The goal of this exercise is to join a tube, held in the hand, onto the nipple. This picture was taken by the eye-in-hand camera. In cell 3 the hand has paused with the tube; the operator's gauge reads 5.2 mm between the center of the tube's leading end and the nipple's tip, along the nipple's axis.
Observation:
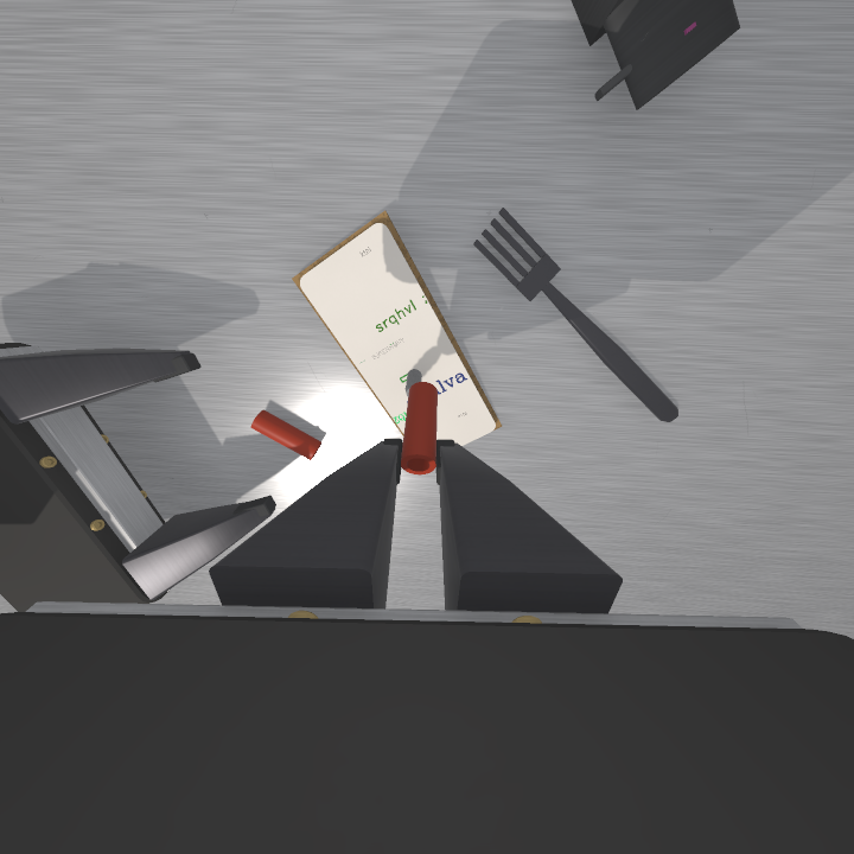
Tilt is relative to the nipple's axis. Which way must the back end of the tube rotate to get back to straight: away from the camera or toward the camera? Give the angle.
Toward the camera, 21°
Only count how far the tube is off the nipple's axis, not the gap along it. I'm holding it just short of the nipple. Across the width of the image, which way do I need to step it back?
To the left.
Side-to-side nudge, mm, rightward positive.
-4.4 mm
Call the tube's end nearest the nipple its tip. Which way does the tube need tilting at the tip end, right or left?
Left
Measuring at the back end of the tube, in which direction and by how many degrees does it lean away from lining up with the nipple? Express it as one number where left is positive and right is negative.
+2°
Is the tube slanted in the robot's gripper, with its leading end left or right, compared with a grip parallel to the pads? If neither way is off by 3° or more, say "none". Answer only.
none
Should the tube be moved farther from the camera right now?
Yes
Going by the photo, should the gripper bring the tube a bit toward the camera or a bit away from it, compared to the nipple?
A bit away from the camera, 2.8 mm.
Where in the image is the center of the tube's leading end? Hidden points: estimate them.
(423, 392)
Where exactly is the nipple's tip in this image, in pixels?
(413, 393)
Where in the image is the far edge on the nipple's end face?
(413, 399)
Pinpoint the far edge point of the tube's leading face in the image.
(422, 402)
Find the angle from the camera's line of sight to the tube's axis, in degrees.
42
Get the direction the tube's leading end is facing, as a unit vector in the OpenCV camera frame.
[0.05, -0.72, 0.69]
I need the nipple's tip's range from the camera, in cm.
13.8 cm
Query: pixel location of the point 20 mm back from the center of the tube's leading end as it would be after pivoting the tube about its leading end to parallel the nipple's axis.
(423, 412)
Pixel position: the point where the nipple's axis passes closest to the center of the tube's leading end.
(412, 397)
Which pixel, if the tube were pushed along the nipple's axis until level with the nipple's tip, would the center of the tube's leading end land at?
(423, 387)
